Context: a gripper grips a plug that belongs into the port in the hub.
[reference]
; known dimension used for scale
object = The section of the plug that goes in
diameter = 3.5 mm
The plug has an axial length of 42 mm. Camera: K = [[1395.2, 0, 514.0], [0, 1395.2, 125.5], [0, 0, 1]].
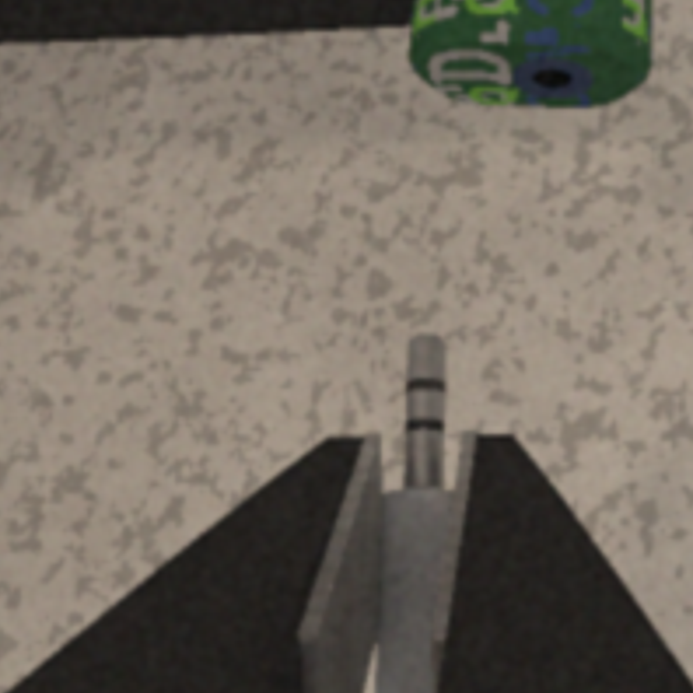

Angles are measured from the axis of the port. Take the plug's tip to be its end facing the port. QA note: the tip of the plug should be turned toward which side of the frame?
Right

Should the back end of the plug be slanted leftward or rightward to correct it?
It should be slanted leftward.

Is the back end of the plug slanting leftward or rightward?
It slants rightward.

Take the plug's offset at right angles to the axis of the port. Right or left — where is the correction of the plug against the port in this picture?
Right
